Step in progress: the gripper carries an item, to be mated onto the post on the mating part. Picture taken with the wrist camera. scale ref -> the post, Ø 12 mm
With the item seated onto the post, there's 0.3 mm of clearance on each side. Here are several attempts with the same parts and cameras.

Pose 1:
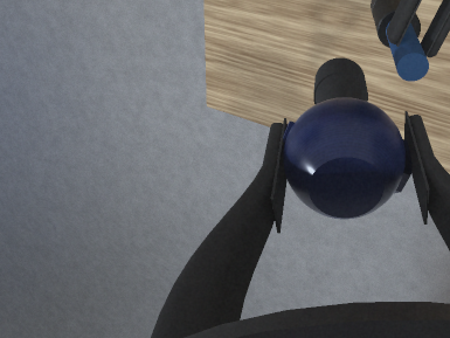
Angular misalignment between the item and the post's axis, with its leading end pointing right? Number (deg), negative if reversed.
-2

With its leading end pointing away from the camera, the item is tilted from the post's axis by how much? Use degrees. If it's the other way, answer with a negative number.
6

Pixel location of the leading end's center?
(340, 81)

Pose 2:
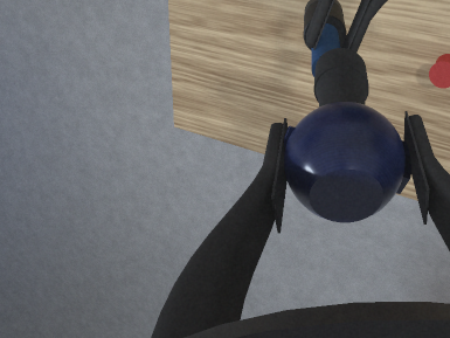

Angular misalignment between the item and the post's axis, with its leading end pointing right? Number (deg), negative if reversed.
2

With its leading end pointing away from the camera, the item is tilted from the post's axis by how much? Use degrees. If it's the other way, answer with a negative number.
-3

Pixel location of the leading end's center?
(340, 70)

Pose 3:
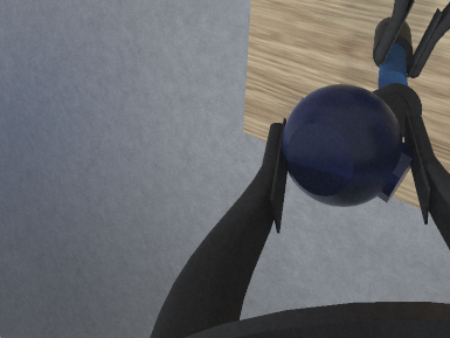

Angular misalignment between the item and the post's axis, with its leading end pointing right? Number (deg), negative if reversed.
17

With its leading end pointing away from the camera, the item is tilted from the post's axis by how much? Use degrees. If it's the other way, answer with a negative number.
16

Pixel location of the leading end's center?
(397, 107)

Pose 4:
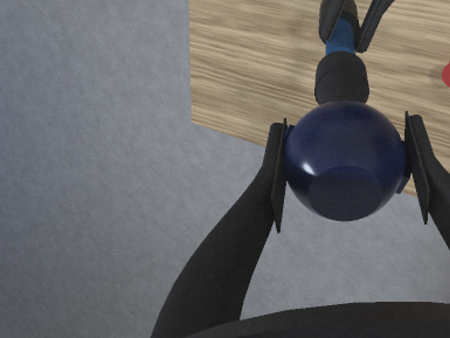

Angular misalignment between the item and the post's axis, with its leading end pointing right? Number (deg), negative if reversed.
0

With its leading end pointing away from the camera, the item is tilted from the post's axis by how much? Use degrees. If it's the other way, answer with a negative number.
-2

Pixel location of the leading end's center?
(341, 73)

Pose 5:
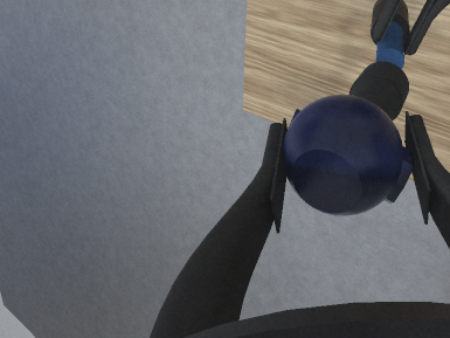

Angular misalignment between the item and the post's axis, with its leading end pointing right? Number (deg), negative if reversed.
12

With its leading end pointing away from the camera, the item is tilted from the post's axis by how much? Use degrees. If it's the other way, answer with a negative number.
5

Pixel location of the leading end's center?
(384, 85)

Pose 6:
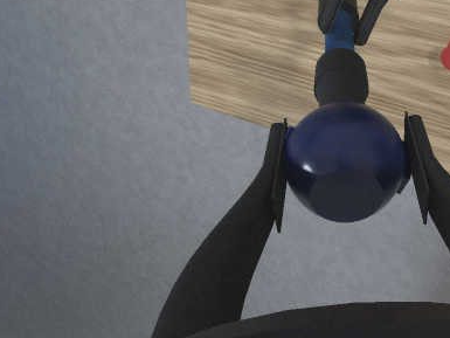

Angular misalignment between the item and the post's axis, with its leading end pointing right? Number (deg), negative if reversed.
0

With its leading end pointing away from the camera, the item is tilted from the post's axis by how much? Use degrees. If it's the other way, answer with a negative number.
0

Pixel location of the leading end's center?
(340, 70)

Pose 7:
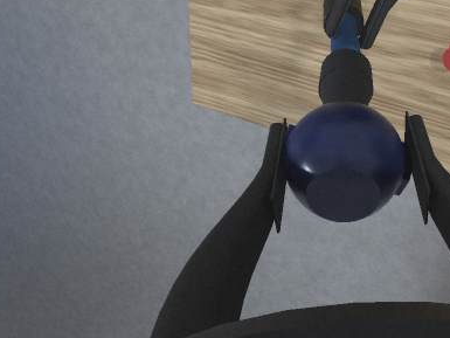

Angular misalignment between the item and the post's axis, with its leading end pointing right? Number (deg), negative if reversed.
3

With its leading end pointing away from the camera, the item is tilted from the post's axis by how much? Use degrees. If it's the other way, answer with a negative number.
1

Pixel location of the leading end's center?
(346, 71)

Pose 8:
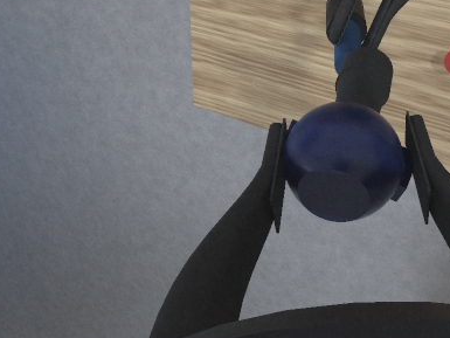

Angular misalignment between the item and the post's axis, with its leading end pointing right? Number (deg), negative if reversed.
12

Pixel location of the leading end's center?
(367, 69)
